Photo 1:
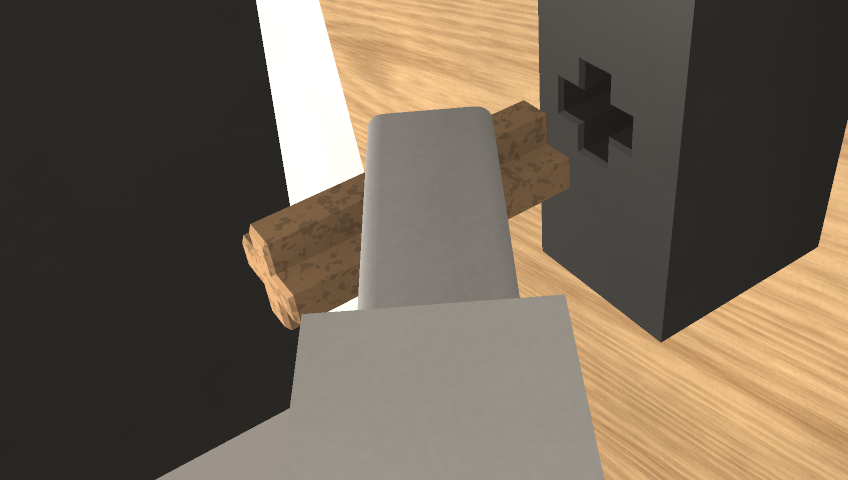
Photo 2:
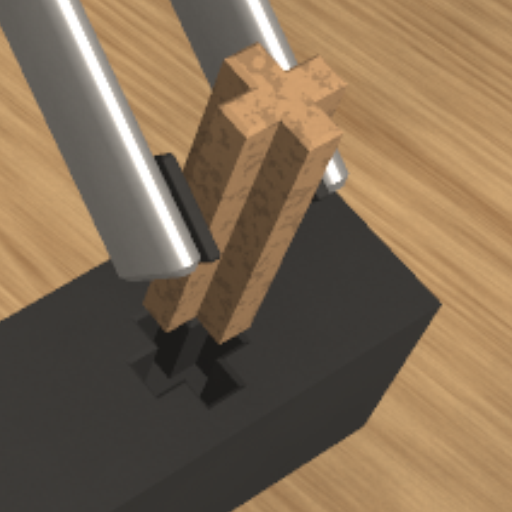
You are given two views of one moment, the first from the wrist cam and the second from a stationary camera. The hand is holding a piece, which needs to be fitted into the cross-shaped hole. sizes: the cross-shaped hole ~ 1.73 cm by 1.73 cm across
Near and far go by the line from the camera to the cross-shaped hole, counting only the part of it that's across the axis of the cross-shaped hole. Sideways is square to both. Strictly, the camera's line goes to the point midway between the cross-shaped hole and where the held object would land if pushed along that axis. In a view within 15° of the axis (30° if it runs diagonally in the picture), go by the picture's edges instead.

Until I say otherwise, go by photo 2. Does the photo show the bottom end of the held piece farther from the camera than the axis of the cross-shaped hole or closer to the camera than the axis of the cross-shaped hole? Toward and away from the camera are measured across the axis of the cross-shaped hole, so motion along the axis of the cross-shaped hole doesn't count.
Farther
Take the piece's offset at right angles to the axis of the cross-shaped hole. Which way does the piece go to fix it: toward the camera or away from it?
Toward the camera, 1.2 mm.
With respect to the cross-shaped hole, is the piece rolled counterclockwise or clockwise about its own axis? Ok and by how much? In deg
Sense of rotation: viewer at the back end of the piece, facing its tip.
Clockwise, 1 deg
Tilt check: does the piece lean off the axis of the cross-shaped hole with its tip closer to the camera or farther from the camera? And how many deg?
Closer, 1 deg
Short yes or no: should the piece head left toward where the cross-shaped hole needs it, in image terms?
No
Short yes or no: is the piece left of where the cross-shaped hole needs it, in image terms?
Yes
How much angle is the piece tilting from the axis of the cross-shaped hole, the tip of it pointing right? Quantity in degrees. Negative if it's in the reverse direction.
0
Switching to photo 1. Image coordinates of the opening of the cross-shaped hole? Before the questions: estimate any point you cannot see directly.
(593, 114)
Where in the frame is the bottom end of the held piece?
(539, 149)
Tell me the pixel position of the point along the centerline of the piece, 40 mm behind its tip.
(325, 252)
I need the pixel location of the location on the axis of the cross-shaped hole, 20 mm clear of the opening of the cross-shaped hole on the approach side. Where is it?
(499, 157)
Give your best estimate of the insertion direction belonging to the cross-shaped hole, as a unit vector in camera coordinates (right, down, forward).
[0.83, -0.40, 0.38]
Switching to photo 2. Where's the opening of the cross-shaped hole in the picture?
(188, 351)
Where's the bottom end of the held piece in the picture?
(197, 296)
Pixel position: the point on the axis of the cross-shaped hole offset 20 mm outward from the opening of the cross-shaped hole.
(216, 284)
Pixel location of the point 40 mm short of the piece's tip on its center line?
(265, 136)
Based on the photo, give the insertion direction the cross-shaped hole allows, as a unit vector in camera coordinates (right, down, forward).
[-0.02, 0.55, 0.83]
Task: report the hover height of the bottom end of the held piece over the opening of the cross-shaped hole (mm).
13.6 mm
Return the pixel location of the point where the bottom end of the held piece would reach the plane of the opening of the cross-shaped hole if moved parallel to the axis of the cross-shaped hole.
(179, 340)
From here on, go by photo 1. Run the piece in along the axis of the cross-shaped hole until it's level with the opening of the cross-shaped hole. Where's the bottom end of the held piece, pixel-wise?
(602, 119)
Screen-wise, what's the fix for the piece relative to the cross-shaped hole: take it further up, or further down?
Take it further up on the screen.
